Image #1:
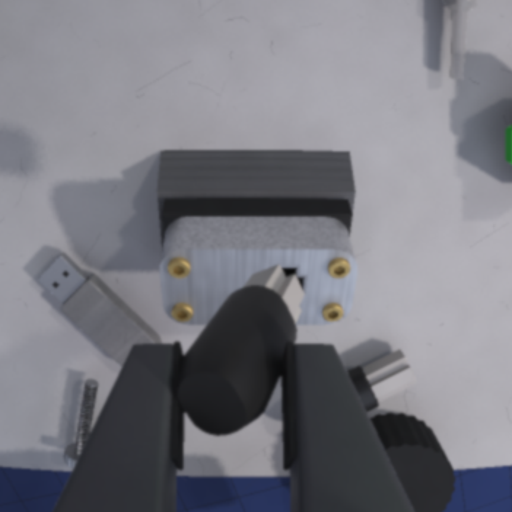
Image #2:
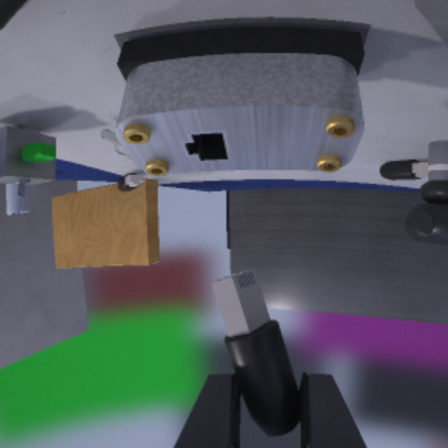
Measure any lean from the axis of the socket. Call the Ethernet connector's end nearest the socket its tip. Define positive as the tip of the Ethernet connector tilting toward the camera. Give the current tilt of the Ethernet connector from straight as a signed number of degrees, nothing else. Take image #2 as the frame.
13
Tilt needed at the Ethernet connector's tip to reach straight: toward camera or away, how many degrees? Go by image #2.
Away, 13°
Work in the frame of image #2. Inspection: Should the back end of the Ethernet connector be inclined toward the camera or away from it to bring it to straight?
The back end should be inclined 13° toward the camera.
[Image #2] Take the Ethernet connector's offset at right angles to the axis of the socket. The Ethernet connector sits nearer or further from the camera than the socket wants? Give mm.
Further, 18.5 mm.
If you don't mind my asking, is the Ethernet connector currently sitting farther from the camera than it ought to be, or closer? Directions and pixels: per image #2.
farther
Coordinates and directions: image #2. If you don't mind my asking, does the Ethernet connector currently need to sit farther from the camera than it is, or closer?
closer
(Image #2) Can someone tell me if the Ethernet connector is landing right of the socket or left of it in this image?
It's landing right of it.
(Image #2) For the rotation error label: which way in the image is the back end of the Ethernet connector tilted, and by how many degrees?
Right, 19°
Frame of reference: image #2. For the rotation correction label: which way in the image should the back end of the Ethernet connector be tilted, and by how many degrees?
Left, 19°
